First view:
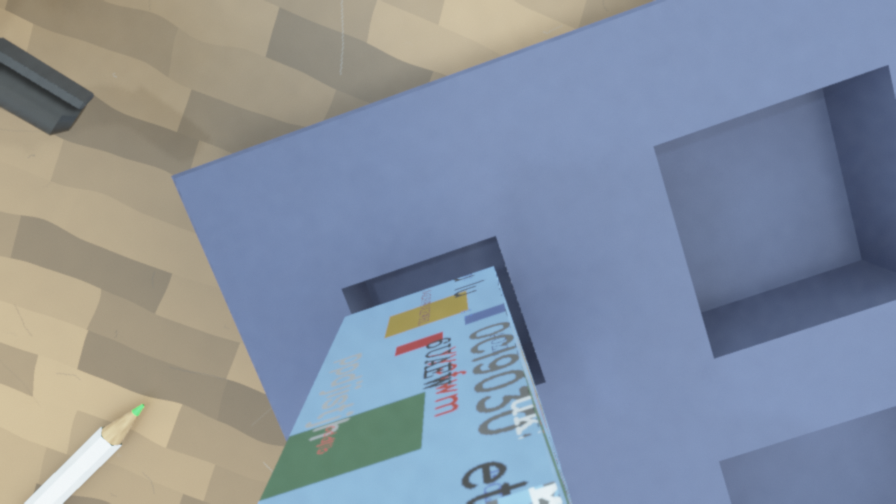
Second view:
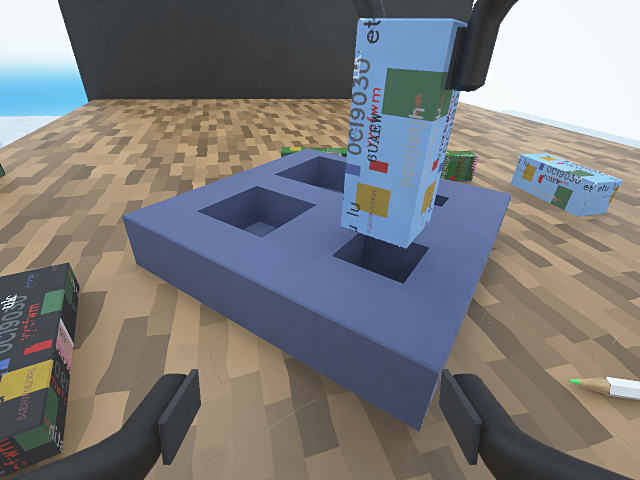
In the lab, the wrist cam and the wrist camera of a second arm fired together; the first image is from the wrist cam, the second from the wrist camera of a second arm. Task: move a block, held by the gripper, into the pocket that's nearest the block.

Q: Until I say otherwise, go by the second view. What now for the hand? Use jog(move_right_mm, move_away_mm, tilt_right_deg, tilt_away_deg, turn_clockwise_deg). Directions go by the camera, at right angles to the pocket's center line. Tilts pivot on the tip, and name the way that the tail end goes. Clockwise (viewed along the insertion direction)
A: jog(0.0, 0.0, 0, 0, 0)
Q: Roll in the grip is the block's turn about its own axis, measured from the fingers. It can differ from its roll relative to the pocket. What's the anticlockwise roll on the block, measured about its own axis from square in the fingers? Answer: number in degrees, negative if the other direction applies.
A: +19
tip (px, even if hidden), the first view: (445, 360)
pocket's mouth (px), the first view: (445, 336)
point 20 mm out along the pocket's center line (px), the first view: (444, 371)
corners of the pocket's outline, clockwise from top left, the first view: (341, 288), (495, 235), (546, 382), (397, 430)
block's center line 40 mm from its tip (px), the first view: (444, 467)
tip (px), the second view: (386, 224)
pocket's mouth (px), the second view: (382, 251)
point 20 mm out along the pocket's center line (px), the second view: (388, 213)
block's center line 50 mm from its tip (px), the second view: (405, 105)
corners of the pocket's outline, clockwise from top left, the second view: (331, 255), (365, 226), (429, 247), (403, 283)
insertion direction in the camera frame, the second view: [-0.04, 0.86, 0.51]
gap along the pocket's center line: 14.6 mm
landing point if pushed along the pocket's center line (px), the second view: (382, 251)
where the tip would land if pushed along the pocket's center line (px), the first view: (445, 336)
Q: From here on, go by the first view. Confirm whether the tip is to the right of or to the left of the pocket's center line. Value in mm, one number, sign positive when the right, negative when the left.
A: 0.0
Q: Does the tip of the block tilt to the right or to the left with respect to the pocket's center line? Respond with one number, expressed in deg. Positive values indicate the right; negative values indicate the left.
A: 0
